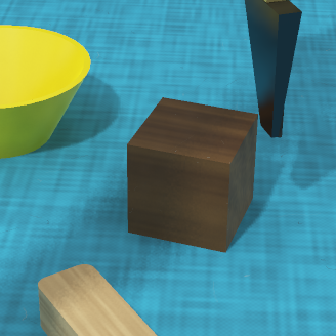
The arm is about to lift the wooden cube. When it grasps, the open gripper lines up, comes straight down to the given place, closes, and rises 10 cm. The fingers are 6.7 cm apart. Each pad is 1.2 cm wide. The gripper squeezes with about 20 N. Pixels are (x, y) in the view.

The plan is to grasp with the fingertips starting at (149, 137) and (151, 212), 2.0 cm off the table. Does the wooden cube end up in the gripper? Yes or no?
Yes
